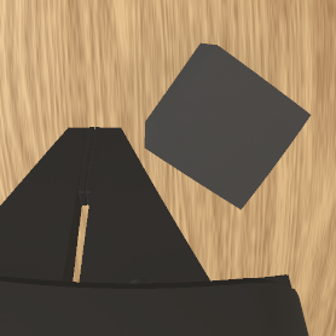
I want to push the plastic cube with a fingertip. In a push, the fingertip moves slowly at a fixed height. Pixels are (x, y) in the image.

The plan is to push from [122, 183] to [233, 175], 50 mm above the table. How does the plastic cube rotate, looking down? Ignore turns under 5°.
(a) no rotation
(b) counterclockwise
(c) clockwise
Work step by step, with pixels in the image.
In the image, it goes mostly right.
The center of mass is at [219, 119]. Projected to the push's height, it's at [227, 128].
The push's line passes below the center of mass.
Pushing right, below the center of mass, turns it counterclockwise.
Answer: b
